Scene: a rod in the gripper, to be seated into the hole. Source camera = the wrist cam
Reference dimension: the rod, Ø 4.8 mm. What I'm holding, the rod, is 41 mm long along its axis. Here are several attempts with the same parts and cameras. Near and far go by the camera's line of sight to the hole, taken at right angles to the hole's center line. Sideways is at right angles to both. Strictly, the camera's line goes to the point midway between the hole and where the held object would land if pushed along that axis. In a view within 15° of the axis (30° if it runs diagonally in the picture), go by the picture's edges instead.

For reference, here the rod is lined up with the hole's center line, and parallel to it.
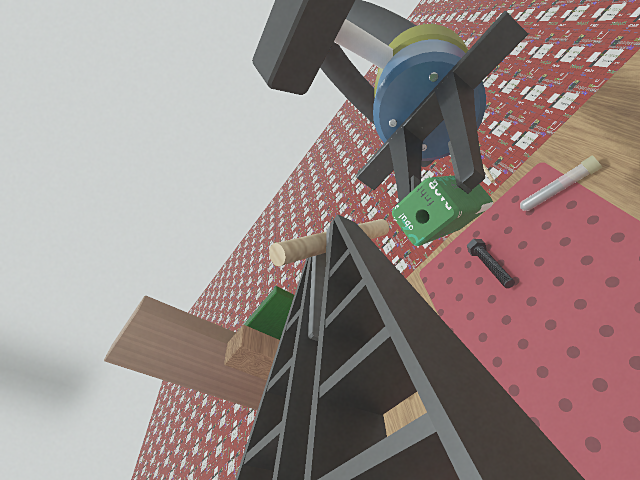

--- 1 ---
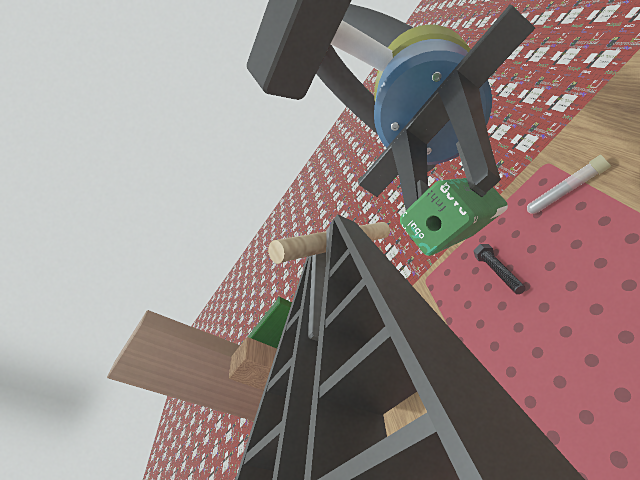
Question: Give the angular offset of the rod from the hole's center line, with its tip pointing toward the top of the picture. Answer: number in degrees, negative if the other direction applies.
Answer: -2
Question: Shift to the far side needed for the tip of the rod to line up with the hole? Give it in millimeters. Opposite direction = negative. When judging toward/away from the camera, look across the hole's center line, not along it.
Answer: -6.9
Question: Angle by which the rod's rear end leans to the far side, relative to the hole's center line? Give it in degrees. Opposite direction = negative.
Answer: 0
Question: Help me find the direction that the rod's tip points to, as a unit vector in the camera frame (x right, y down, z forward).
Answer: [0.64, -0.12, 0.76]

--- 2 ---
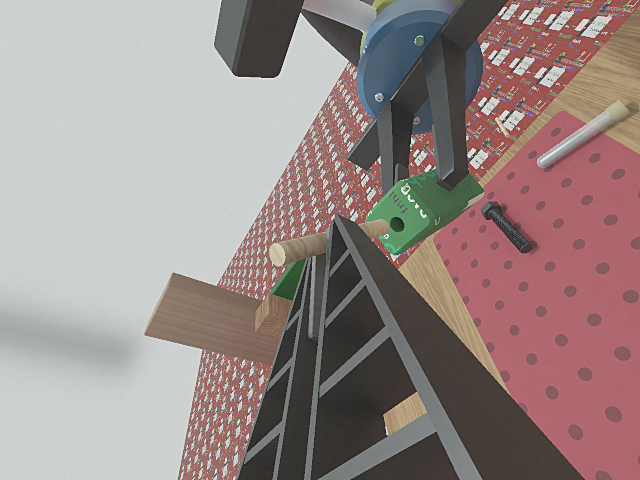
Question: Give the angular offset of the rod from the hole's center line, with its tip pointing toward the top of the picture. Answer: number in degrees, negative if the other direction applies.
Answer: -6
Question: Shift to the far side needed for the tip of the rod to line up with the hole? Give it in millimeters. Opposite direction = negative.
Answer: 1.3
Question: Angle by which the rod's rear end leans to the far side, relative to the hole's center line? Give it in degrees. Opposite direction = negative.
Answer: -6
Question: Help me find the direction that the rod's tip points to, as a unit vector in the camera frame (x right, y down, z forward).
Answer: [0.63, -0.16, 0.76]

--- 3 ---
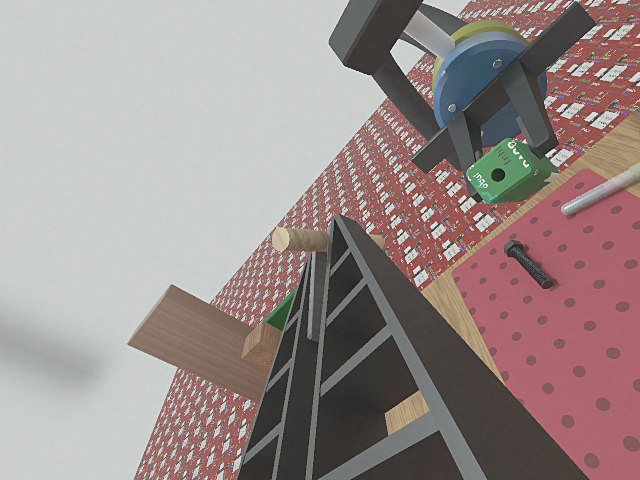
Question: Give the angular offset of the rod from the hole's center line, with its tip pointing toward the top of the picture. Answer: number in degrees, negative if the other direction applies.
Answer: -7
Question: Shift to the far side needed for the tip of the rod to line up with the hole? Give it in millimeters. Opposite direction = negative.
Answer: -16.3
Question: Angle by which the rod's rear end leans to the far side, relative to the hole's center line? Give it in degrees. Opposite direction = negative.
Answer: -8
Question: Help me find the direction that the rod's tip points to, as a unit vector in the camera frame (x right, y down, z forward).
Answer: [0.58, 0.03, 0.81]

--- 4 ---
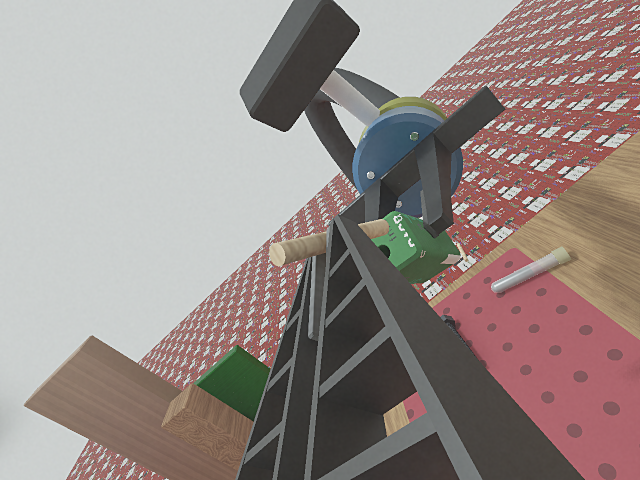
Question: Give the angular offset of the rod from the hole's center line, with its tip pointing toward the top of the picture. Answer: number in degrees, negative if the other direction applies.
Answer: 14
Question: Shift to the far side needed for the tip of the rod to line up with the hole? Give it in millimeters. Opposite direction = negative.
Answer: 3.1
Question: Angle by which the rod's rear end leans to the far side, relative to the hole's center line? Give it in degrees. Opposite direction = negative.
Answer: 2
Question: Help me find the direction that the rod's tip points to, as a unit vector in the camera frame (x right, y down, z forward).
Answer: [0.63, -0.16, 0.76]

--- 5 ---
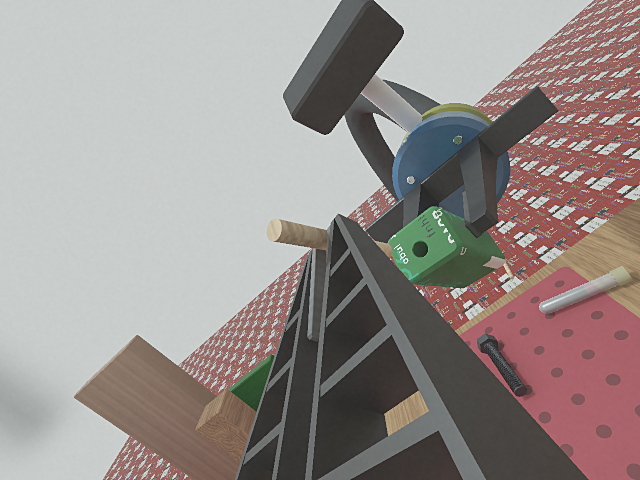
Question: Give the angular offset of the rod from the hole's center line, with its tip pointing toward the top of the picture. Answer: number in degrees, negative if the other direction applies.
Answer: 0
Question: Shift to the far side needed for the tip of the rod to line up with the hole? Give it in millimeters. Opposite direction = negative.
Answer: -4.7
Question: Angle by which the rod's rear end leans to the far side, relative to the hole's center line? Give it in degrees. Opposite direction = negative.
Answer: 0
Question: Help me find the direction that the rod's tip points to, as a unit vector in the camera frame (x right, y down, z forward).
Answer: [0.67, 0.14, 0.73]

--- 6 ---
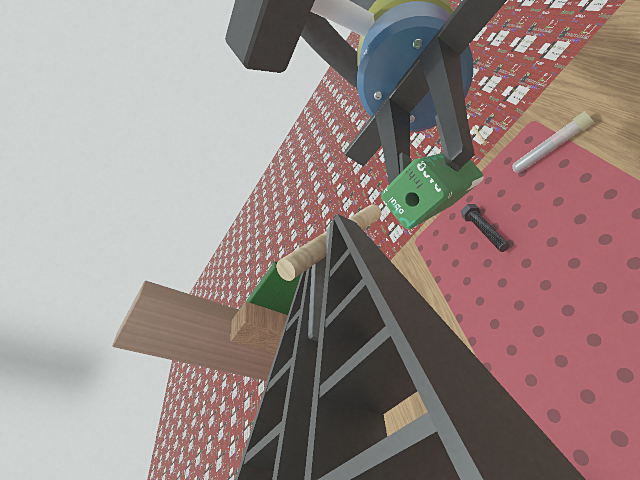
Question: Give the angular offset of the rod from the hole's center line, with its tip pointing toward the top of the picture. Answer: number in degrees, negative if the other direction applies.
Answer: 6
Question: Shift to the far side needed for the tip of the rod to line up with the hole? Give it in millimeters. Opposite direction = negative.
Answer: -0.4
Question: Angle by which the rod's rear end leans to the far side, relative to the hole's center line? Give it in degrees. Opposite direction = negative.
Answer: -3
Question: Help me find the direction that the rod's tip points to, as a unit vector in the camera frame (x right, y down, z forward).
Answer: [0.53, -0.34, 0.78]

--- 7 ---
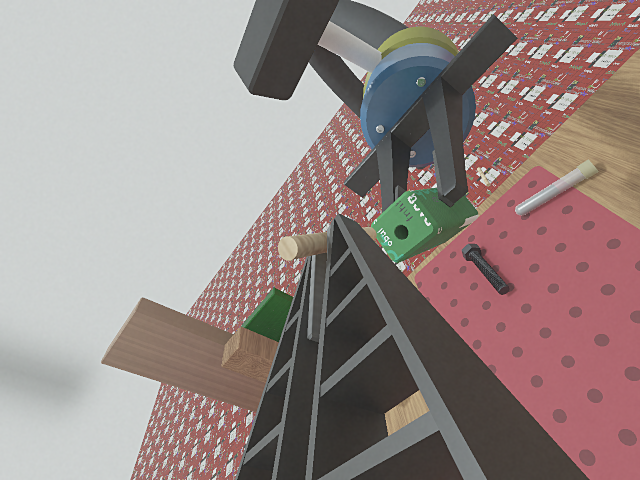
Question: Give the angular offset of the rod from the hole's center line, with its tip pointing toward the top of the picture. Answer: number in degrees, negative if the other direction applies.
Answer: -2
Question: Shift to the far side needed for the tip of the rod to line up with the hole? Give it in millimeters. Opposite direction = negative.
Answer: -1.3
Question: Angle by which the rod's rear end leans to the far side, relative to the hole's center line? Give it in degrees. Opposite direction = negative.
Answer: -11
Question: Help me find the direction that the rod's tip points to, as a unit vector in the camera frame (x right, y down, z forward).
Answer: [0.49, -0.07, 0.87]
